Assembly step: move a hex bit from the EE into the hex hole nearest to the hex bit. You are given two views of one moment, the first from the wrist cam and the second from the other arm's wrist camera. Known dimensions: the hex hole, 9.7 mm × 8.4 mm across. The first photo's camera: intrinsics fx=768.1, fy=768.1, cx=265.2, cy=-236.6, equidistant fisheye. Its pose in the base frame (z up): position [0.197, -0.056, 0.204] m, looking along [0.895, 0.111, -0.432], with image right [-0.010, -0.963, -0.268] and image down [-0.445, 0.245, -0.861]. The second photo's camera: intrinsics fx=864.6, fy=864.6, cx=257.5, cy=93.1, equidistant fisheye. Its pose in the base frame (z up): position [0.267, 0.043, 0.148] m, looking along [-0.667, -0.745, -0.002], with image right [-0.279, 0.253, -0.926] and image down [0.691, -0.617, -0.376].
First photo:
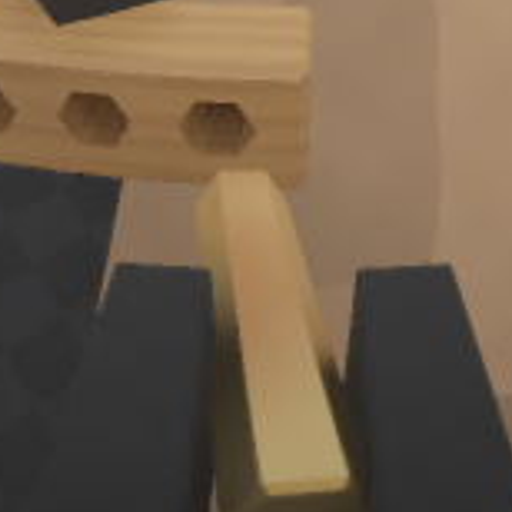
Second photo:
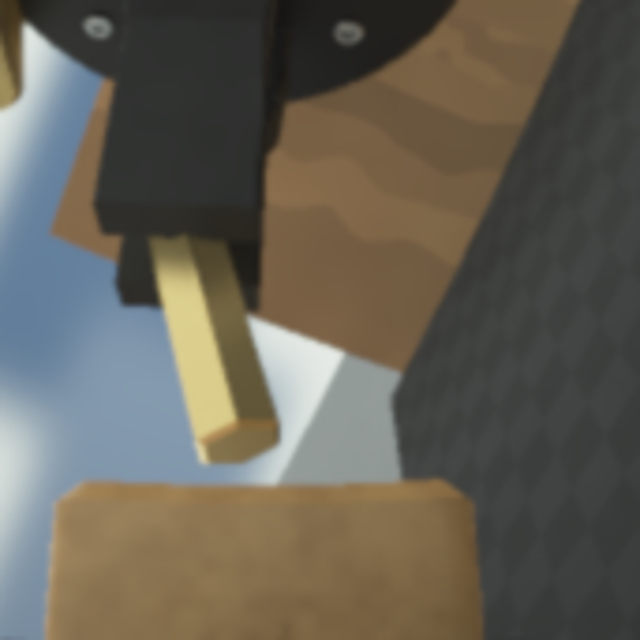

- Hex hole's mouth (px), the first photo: (216, 130)
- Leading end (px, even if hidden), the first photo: (241, 202)
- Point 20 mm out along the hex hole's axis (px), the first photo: (192, 247)
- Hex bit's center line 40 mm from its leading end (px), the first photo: (297, 493)
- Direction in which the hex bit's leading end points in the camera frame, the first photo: [-0.11, 0.07, 0.99]
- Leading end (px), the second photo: (241, 446)
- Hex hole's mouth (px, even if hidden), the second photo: (252, 584)
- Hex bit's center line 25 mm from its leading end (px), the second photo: (188, 251)
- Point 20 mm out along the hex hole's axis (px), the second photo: (253, 372)
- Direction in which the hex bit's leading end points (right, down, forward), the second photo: [0.25, 0.62, -0.74]
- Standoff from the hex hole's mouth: 13.9 mm
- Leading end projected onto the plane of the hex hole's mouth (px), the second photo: (239, 590)
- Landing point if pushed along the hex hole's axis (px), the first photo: (252, 124)
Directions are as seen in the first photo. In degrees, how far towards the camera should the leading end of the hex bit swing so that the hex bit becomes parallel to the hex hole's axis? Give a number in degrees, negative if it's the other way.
16
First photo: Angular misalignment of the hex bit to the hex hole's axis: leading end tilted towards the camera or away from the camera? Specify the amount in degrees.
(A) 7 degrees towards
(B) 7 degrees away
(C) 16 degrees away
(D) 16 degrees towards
C
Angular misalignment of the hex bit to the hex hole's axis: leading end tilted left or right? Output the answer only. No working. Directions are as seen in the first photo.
Left
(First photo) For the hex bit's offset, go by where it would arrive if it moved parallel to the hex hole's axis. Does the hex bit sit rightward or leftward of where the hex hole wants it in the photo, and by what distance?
Rightward, 4.0 mm
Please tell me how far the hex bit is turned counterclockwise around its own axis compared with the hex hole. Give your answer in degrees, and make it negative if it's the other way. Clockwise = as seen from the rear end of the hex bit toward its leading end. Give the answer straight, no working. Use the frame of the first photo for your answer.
-2
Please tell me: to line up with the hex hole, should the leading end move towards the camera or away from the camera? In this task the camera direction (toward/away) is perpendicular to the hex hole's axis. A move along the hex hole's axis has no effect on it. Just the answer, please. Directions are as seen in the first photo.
Away
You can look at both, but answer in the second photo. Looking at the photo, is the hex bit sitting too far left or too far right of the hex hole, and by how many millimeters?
Too far left, 1.1 mm
